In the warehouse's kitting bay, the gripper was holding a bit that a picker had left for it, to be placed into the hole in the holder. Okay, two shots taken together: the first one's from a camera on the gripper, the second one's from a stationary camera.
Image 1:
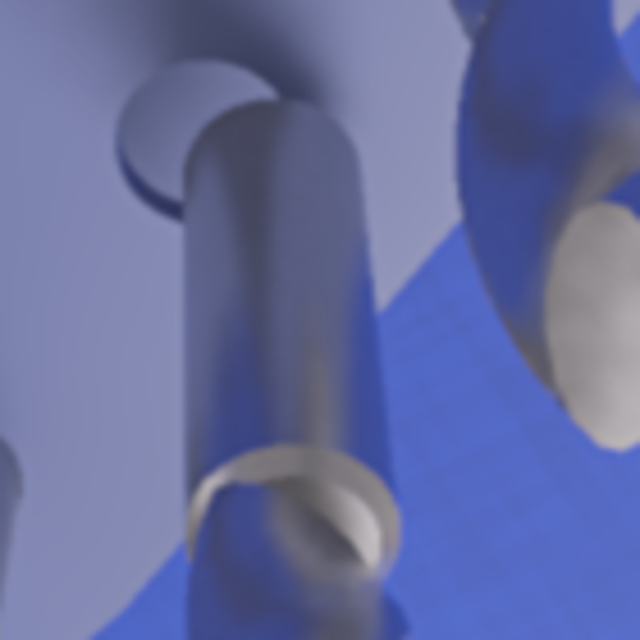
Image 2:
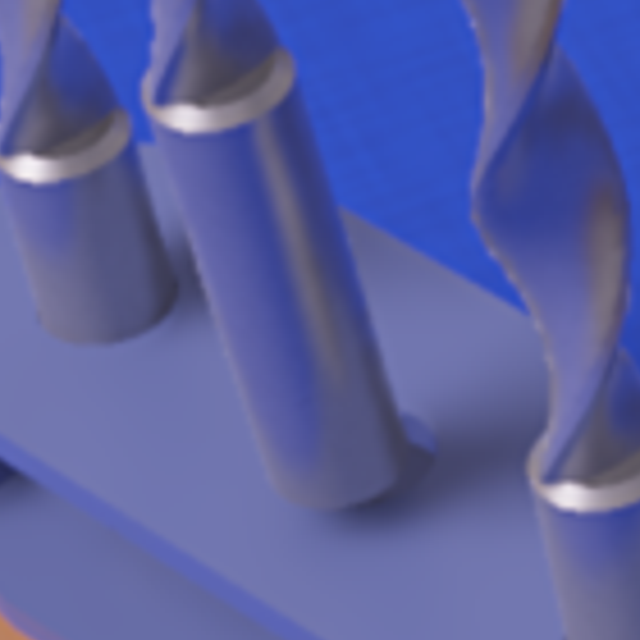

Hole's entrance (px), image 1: (205, 145)
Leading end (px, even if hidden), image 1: (272, 171)
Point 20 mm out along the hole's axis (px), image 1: (192, 321)
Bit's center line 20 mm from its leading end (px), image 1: (282, 362)
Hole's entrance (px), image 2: (364, 457)
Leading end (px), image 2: (341, 468)
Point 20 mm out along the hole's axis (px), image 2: (309, 235)
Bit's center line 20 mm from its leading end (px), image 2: (273, 252)
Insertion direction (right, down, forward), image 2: [0.03, 0.68, 0.73]
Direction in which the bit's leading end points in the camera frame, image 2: [0.06, 0.66, 0.75]
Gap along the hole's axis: 2.3 mm
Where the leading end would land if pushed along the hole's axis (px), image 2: (347, 493)
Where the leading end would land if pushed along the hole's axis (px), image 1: (272, 152)

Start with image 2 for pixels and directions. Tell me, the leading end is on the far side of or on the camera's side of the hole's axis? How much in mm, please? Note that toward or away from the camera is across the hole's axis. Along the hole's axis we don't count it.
3.3 mm to the camera's side

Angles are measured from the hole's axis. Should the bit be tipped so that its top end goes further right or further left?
right

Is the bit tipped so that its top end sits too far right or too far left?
left

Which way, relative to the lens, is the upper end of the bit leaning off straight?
Toward the lens

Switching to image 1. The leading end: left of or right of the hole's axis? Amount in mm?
3.8 mm right

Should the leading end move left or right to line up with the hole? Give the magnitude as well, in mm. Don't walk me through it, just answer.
3.8 mm left

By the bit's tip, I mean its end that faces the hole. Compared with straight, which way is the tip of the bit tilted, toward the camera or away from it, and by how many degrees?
Toward the camera, 2°

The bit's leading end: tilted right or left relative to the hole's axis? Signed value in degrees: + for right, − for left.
-2

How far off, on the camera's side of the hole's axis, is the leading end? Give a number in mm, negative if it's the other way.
-0.2
